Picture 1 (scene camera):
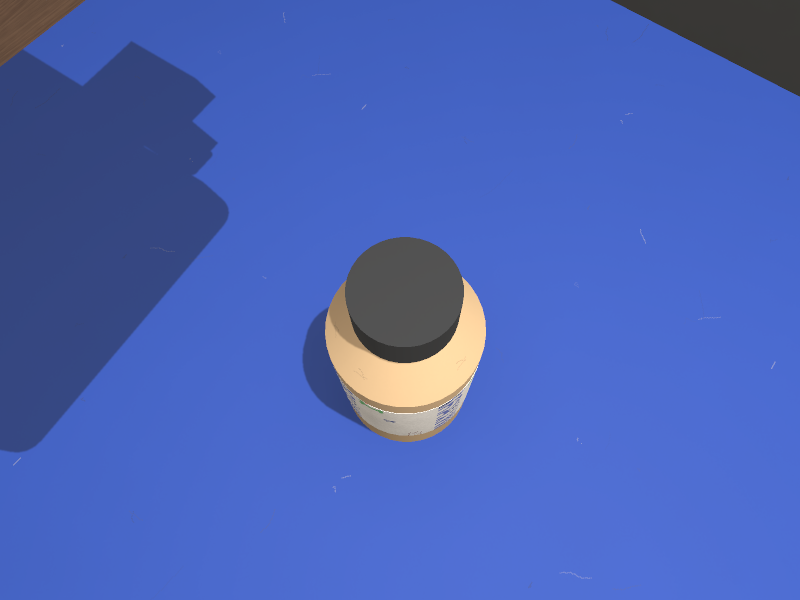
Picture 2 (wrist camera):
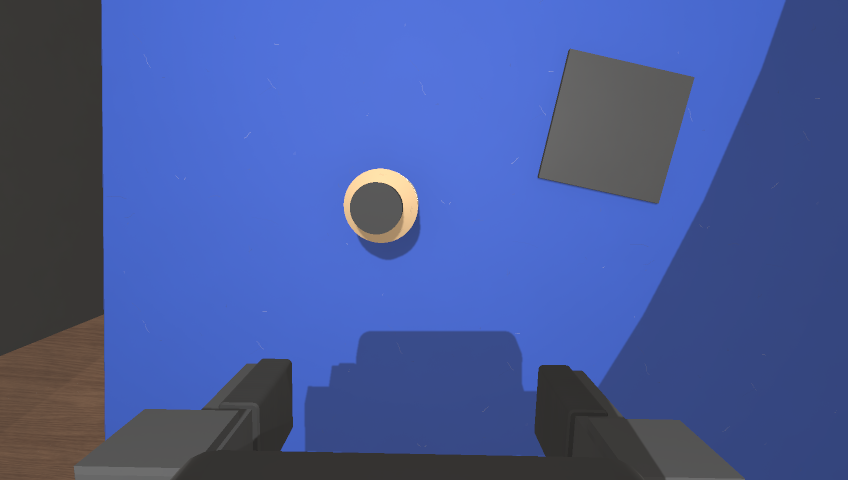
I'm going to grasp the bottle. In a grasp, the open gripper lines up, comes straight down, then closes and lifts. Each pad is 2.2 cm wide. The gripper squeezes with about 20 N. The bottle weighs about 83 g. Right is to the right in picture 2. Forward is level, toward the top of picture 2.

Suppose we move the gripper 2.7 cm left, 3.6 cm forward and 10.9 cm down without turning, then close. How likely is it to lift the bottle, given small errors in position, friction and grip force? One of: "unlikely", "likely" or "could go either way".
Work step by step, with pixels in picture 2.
Open fingertips: (301, 241) and (438, 245)
Their height above the table: 7.2 cm
Way in: clear.
The fingers overlap it by 1.7 cm from their tips.
They meet a corner or a slope.
That's too steep for friction to hold.
Answer: unlikely

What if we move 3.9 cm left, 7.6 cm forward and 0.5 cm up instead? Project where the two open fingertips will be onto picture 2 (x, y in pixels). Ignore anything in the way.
(142, 158) and (418, 166)

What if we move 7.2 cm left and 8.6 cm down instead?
(206, 314) and (356, 317)

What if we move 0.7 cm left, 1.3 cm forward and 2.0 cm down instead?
(287, 334) and (502, 339)
